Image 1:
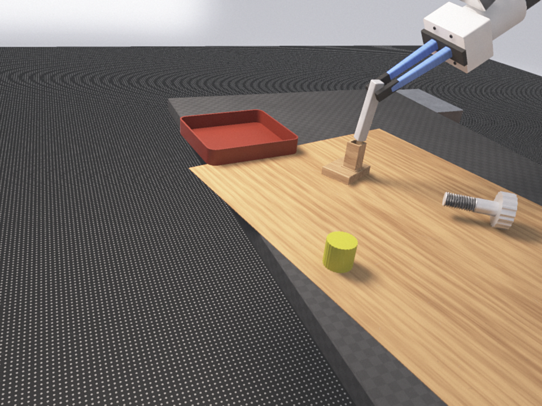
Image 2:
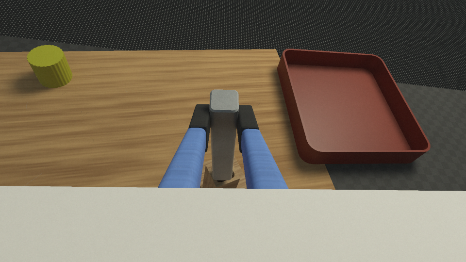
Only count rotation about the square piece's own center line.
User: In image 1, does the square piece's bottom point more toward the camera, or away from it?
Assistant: away

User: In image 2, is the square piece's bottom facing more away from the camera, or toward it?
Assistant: away

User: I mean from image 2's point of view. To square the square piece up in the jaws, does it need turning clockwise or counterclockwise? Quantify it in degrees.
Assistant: 0°
